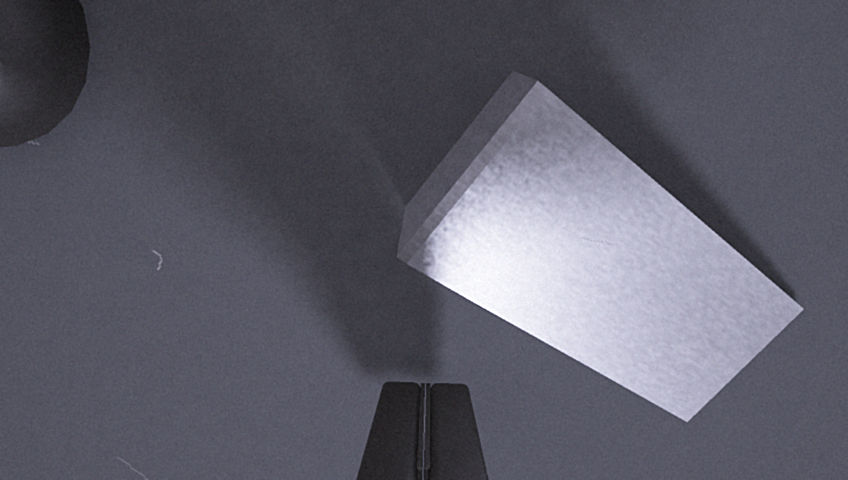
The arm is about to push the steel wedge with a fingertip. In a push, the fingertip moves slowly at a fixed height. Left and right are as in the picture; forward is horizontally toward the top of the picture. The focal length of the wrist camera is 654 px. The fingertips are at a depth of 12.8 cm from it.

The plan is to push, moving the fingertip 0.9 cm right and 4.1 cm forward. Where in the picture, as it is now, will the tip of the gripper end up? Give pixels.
(474, 226)

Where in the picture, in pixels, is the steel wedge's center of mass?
(576, 241)

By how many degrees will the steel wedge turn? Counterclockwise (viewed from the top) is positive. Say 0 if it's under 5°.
-28
